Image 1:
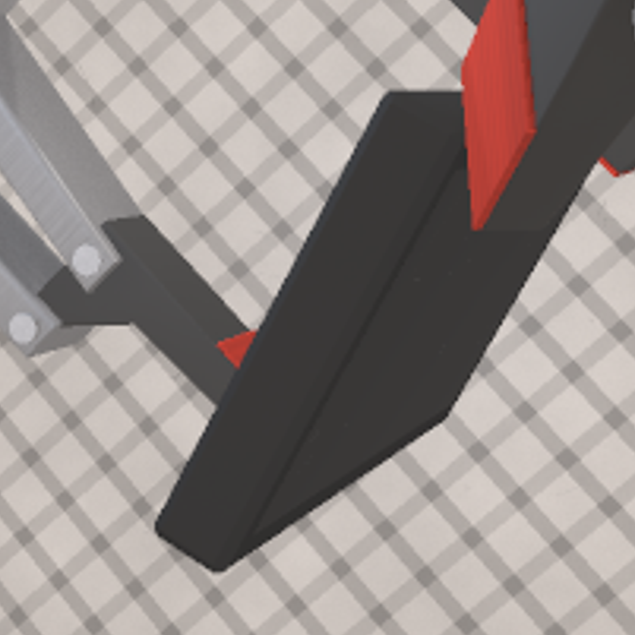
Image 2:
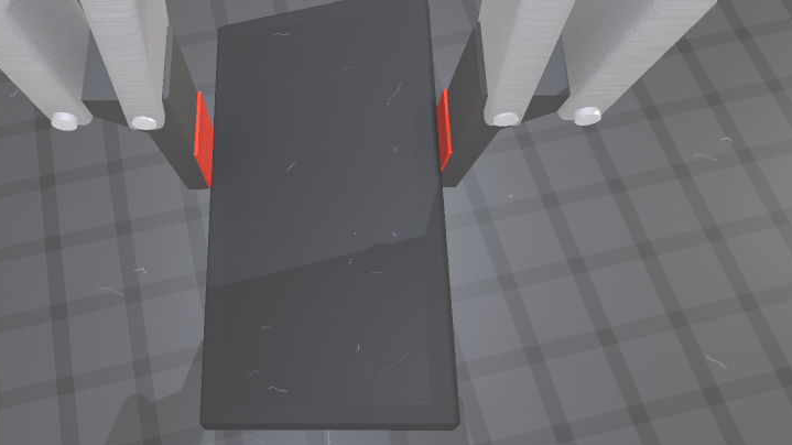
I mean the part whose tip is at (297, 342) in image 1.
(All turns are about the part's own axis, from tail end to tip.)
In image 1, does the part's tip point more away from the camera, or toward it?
Toward
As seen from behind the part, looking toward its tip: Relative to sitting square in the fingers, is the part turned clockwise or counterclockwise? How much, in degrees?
17° clockwise
